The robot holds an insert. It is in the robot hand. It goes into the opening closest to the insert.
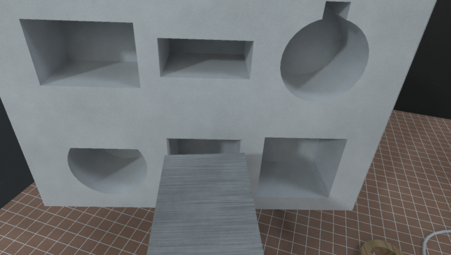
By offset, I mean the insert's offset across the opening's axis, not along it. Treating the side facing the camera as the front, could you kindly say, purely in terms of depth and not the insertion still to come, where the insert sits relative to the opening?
In front of it

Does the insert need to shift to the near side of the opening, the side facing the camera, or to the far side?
far

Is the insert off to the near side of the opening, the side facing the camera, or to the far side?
near

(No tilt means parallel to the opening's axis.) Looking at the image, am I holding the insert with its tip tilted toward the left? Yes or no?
Yes

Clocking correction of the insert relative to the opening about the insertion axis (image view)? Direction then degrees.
CW 2 deg

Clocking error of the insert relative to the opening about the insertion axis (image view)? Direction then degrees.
CCW 2 deg

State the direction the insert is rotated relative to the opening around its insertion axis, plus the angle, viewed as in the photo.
counterclockwise, 2°

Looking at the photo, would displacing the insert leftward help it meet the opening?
Yes

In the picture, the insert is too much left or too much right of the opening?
Too much right
